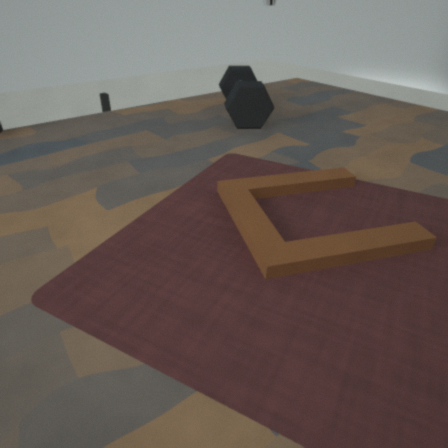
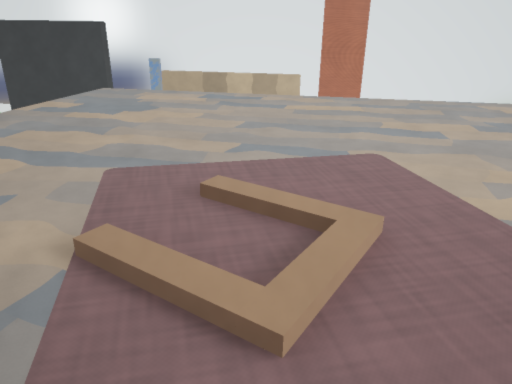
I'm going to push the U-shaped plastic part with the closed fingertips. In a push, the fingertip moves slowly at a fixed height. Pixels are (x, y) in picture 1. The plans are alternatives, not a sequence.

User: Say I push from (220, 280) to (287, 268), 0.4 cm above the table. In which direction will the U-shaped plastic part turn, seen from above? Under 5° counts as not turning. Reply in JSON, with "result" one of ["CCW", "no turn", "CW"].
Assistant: {"result": "CCW"}

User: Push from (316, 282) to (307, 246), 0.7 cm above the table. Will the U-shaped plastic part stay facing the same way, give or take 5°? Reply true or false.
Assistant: true

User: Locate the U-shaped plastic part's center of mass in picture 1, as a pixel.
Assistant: (298, 213)

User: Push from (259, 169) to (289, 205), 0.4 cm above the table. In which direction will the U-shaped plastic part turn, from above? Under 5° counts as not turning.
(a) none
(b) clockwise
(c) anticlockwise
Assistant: a

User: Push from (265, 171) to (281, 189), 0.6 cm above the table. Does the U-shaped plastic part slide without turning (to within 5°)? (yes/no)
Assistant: yes

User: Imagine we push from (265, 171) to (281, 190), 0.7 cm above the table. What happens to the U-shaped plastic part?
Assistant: It slides along with almost no turn.

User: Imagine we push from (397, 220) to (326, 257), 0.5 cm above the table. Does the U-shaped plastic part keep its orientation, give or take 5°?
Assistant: No.

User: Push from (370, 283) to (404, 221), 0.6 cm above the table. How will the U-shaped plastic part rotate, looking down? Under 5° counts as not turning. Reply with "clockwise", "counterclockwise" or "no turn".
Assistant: counterclockwise

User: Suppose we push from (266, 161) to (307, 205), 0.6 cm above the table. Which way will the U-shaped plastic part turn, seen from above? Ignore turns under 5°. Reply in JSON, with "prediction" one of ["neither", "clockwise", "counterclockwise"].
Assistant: {"prediction": "clockwise"}

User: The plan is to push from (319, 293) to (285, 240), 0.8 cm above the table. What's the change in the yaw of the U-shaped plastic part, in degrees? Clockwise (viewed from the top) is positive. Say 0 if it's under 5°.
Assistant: 7

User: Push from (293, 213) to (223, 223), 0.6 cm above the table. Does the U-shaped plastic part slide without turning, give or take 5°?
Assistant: Yes

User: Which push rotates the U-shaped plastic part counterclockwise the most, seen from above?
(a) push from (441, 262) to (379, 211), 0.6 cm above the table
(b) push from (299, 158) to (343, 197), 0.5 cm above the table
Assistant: (a)
